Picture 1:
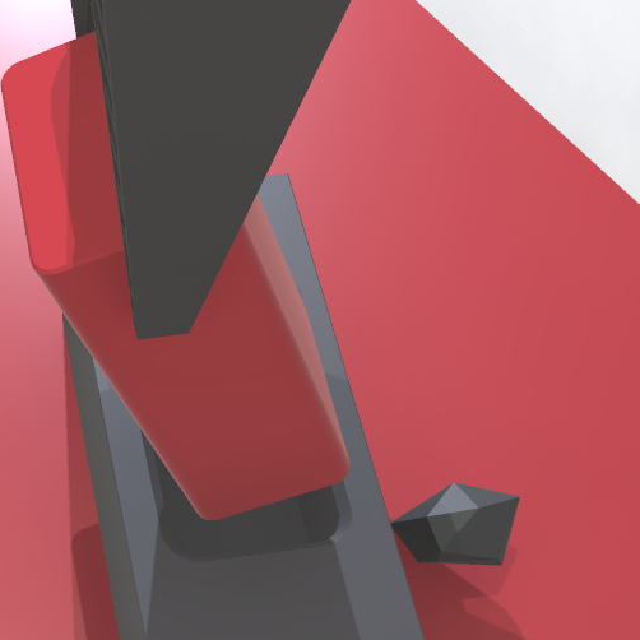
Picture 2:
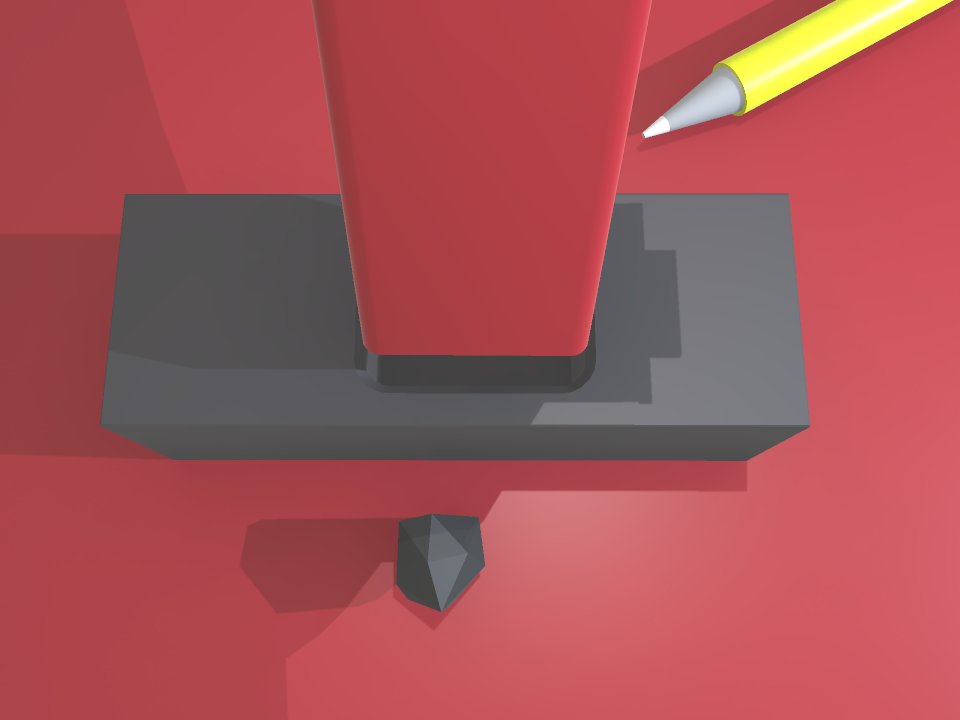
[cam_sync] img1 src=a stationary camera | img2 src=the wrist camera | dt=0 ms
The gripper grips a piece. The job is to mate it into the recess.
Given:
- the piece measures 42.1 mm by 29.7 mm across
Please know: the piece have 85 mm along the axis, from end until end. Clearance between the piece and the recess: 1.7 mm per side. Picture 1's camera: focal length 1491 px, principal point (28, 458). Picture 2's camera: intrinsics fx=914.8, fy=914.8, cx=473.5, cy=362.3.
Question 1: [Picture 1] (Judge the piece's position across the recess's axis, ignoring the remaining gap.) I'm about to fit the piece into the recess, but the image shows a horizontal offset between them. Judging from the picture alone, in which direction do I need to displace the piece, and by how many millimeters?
Left, 1.5 mm.
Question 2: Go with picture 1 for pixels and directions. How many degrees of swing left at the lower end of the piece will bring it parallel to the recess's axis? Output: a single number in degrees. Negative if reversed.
19
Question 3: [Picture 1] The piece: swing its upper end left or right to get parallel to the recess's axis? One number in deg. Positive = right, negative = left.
19
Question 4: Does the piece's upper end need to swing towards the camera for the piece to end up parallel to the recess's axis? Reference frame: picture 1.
no
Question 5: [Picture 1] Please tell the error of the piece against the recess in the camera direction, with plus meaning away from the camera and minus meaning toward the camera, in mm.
+0.7 mm
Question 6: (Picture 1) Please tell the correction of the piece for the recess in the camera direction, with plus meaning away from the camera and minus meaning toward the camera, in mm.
-0.7 mm
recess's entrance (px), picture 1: (237, 443)
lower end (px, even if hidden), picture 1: (252, 408)
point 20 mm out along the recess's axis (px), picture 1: (248, 387)
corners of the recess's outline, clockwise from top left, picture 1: (135, 359), (294, 339), (347, 533), (176, 555)
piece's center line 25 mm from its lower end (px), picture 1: (217, 342)
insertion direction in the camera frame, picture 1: [0.03, 0.51, 0.86]
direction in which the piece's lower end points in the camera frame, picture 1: [0.37, 0.45, 0.81]
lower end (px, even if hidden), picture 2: (475, 294)
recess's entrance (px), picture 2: (475, 306)
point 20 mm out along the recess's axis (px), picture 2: (474, 272)
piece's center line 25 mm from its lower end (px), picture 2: (476, 202)
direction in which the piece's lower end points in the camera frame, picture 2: [-0.01, 0.57, 0.82]
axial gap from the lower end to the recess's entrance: 12.1 mm
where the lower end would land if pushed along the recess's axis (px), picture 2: (475, 313)
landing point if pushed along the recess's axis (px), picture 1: (246, 441)
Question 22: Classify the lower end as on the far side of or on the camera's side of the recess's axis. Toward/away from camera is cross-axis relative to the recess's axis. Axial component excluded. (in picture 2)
camera's side
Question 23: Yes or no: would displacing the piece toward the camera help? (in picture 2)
No
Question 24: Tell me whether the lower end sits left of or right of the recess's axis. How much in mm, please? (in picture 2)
0.1 mm right
